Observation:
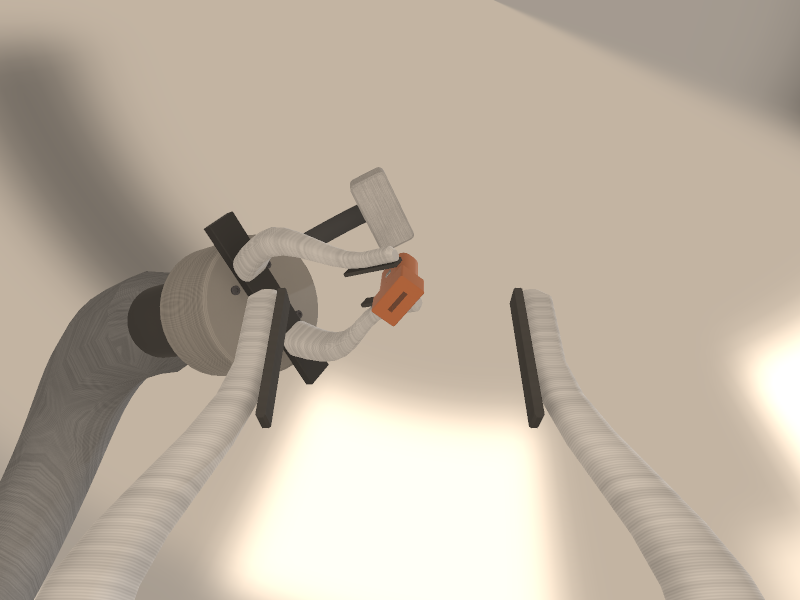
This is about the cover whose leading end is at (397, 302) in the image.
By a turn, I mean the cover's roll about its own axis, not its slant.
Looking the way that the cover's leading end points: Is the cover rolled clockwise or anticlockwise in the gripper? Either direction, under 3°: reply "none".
clockwise
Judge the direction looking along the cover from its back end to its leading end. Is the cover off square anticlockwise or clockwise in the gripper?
clockwise
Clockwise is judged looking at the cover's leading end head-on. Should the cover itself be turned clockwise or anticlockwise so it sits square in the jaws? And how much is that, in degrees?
clockwise, 27°
